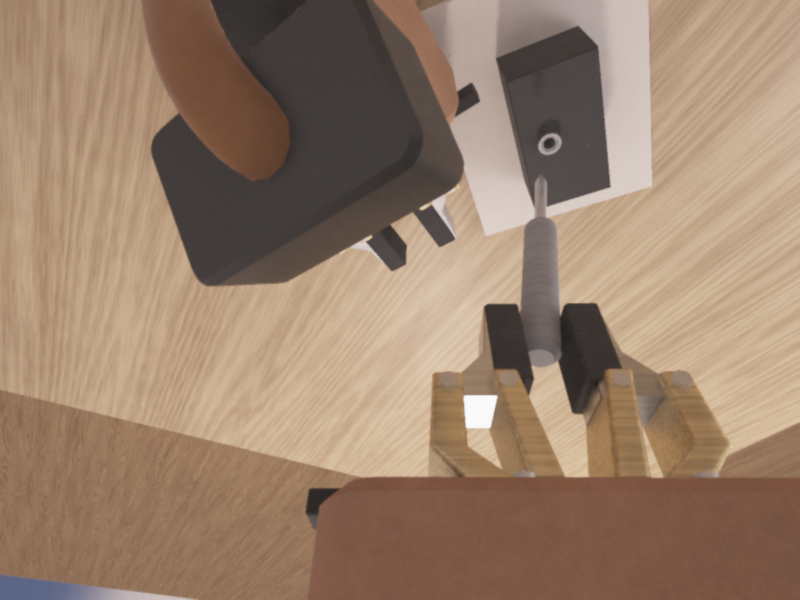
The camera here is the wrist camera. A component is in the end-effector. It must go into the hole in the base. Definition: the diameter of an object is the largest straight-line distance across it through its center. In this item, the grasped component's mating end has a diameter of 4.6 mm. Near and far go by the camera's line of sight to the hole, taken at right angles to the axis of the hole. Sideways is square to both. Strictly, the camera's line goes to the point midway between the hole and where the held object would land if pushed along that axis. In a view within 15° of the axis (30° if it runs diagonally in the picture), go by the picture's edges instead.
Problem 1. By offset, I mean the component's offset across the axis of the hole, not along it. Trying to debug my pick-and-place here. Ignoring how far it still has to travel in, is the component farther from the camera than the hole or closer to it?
Farther

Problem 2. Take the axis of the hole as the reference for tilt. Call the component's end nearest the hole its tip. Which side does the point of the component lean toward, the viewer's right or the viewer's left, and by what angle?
The viewer's right, 11°

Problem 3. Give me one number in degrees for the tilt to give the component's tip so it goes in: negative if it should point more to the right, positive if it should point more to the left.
+11°

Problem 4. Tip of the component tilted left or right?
Right

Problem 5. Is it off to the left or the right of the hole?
left
